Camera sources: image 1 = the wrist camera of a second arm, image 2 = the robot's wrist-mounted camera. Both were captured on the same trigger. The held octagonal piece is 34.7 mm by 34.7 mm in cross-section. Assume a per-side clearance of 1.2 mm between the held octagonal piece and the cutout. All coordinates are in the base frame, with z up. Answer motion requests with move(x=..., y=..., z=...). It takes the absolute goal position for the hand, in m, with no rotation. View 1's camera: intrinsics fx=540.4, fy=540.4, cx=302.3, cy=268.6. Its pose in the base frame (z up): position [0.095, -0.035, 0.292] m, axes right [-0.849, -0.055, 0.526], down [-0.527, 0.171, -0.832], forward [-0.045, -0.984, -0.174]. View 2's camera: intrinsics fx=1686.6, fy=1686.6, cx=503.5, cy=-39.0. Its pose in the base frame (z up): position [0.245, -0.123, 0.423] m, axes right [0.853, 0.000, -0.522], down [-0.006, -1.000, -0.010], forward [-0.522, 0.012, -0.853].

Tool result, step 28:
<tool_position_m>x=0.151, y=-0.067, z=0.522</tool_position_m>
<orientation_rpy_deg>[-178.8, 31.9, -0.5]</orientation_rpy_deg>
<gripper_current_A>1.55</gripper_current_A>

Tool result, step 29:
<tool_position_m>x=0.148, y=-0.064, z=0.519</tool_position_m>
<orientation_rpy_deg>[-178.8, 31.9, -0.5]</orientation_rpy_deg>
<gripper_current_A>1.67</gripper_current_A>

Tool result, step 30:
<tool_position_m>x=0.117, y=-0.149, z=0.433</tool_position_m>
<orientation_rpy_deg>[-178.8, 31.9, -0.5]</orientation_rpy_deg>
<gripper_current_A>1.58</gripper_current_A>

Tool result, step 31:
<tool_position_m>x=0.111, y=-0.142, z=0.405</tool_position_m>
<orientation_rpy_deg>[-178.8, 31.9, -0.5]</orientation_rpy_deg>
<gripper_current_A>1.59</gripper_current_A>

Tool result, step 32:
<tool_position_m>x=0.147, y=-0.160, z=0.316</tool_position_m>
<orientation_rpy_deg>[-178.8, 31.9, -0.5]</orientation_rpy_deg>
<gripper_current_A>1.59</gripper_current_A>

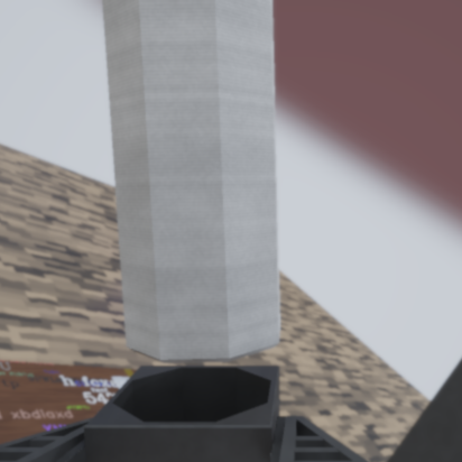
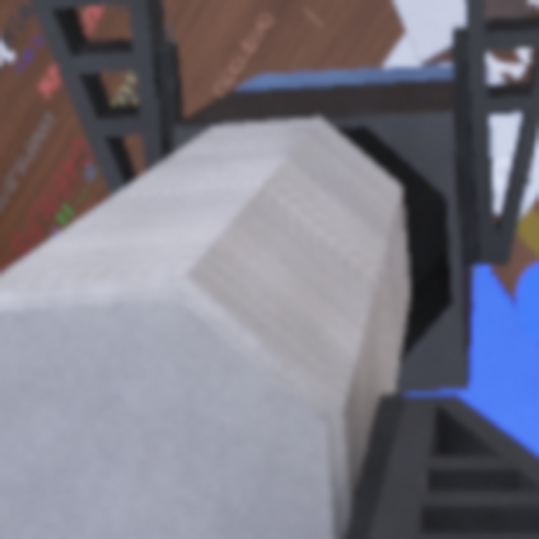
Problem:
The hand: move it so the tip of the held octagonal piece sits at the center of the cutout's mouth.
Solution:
move(x=0.143, y=-0.164, z=0.301)
